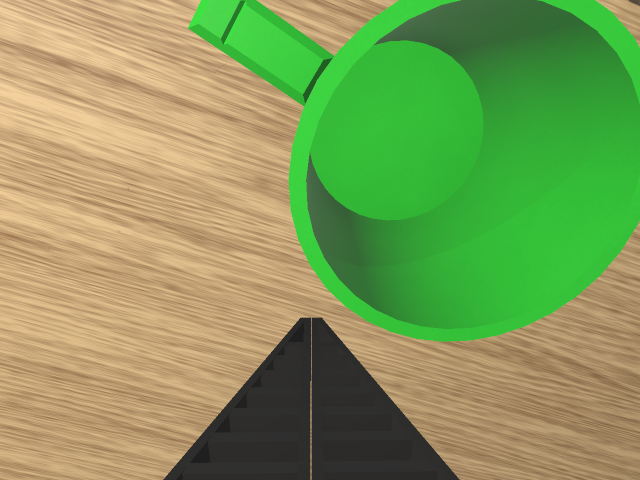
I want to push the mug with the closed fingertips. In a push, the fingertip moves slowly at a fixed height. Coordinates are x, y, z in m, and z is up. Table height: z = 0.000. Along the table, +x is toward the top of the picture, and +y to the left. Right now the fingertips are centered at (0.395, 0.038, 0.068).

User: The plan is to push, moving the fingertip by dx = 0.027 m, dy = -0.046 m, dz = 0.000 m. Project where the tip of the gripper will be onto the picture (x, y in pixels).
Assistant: (491, 246)

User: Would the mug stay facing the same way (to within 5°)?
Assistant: No
